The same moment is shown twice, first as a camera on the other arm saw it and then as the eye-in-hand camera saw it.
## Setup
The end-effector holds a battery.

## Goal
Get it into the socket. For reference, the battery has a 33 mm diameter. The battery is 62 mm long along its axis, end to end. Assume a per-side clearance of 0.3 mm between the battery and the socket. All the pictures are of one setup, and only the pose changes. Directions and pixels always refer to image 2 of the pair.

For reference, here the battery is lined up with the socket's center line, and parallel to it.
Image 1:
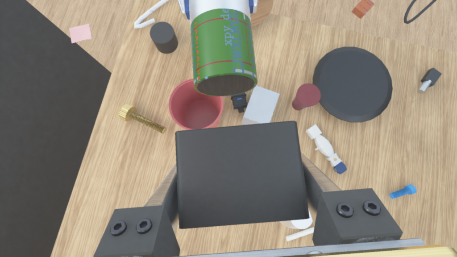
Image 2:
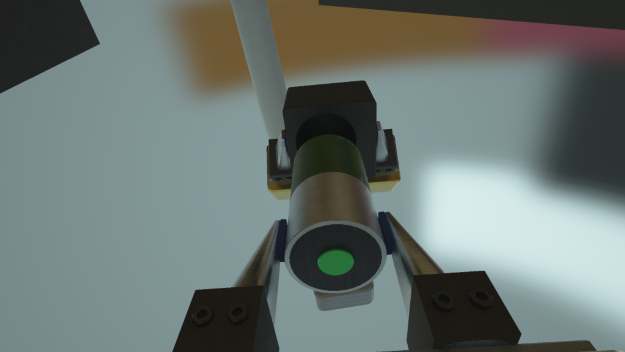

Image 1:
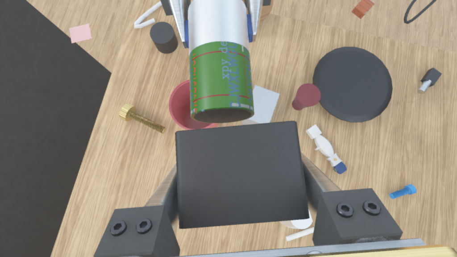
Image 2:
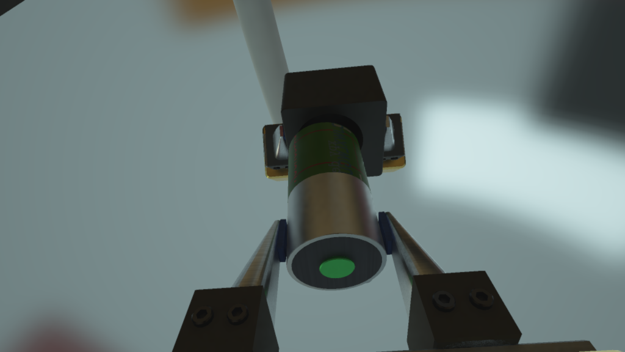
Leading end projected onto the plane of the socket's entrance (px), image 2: [323, 138]
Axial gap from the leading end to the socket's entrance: 0.0106 m

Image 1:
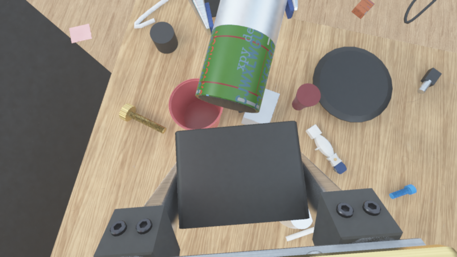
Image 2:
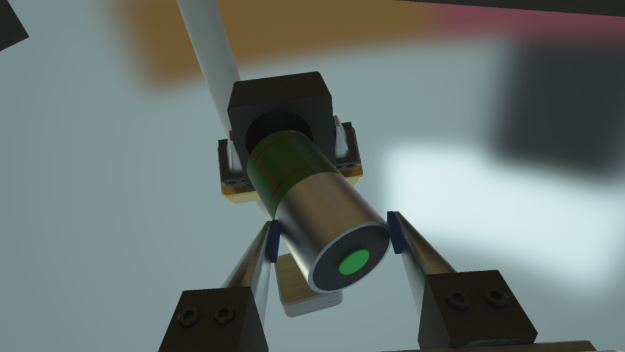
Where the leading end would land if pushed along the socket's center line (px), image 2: [280, 145]
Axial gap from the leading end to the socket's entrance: 0.0153 m

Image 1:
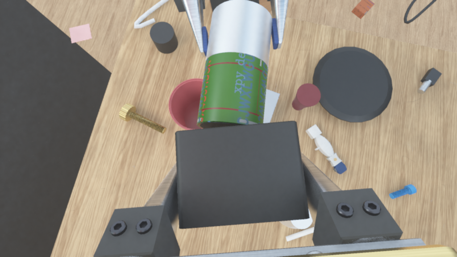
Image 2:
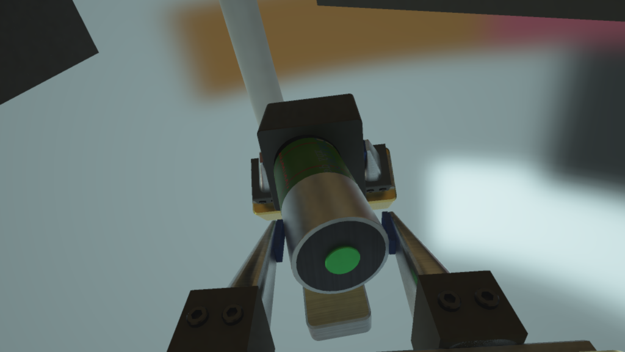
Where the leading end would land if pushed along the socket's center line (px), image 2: [308, 166]
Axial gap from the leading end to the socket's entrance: 0.0031 m
